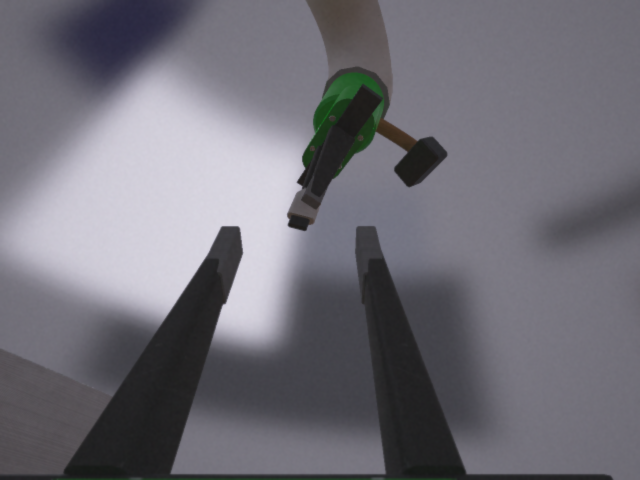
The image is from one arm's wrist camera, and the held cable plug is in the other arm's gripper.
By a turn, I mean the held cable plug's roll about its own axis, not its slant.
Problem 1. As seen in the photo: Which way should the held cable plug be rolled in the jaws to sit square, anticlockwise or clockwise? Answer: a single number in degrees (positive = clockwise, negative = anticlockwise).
22
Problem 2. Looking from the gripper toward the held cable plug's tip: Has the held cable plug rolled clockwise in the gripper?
Yes
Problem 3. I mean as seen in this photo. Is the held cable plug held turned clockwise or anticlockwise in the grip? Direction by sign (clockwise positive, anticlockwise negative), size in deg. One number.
-22
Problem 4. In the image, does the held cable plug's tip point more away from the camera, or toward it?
Toward
